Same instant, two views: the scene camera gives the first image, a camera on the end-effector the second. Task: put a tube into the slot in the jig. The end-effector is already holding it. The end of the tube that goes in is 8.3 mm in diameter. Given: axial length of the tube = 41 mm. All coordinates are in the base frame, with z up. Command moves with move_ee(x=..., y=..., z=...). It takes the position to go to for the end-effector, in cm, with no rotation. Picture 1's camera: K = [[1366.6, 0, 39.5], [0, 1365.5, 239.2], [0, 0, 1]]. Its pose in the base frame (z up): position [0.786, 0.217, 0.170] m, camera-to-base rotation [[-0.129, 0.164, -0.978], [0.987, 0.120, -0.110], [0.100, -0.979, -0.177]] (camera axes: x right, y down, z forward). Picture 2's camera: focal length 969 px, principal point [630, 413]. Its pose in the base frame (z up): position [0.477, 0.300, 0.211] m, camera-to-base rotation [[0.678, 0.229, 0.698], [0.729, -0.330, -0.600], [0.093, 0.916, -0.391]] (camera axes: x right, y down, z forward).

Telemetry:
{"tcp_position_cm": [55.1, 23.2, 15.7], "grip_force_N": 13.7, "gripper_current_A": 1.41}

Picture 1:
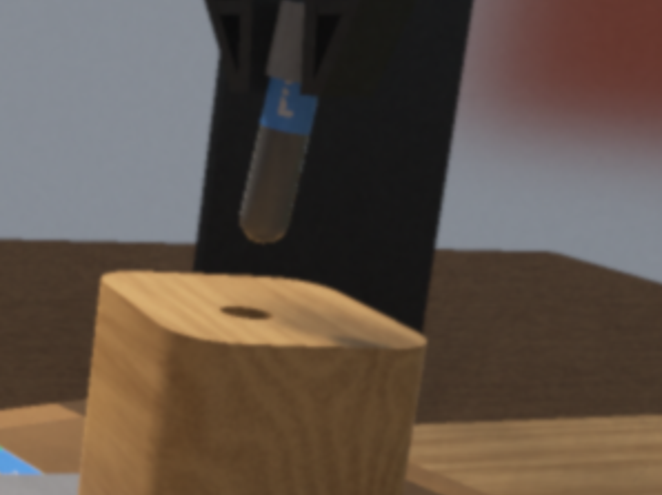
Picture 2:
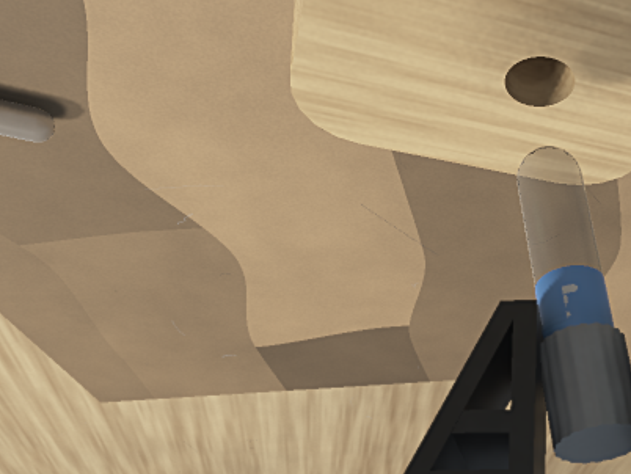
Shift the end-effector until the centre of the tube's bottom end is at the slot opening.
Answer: move_ee(x=55.2, y=23.1, z=14.4)
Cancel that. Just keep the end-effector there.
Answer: move_ee(x=55.1, y=23.2, z=15.7)
